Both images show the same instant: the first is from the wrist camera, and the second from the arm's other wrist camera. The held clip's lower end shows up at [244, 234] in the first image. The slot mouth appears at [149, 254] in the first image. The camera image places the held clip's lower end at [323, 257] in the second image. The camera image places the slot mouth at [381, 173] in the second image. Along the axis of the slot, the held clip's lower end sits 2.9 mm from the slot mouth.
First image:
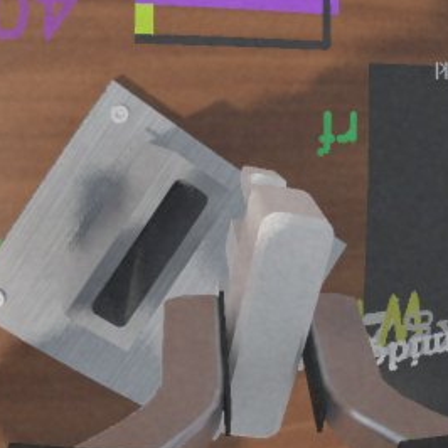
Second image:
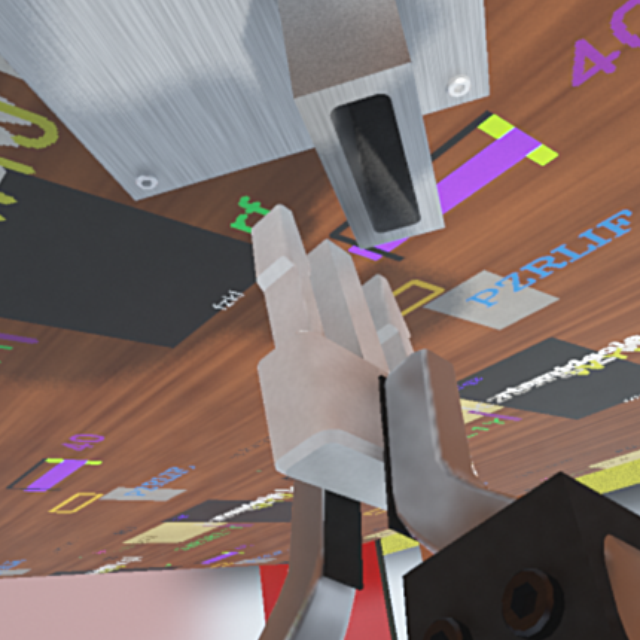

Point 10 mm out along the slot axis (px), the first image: [161, 267]
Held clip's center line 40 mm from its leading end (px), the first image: [270, 333]
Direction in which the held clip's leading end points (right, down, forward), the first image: [-0.05, -0.11, 0.99]
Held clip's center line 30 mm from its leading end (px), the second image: [369, 411]
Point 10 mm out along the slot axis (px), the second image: [394, 233]
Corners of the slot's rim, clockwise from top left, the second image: [326, 109], [388, 90], [422, 222], [375, 235]
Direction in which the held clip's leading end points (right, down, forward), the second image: [-0.21, -0.75, 0.63]
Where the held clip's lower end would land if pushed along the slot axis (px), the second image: [321, 241]
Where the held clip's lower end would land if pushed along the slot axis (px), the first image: [239, 231]
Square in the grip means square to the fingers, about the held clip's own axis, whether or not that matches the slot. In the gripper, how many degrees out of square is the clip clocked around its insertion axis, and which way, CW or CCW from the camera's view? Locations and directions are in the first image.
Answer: 11° CW
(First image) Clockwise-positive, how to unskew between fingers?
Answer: -11°
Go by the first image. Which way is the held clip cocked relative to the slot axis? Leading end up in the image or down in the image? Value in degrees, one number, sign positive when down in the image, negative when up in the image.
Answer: -7
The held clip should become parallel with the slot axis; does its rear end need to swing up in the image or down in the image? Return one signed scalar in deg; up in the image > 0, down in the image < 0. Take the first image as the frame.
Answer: 7
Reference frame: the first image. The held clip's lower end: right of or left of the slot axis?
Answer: Right
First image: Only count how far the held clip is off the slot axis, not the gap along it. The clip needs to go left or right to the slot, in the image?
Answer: Left
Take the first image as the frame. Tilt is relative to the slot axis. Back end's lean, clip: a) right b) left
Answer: b
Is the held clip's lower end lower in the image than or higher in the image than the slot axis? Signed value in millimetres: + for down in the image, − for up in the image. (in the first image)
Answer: -3.3
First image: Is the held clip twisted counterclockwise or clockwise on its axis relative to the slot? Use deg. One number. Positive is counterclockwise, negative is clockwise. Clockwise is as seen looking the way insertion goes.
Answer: 25
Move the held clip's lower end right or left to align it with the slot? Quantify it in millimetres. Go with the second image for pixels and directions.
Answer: Right, 10.7 mm
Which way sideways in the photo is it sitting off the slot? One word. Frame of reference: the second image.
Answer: left
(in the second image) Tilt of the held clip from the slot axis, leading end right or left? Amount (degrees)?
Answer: Left, 6°
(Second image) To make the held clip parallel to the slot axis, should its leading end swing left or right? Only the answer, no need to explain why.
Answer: Right
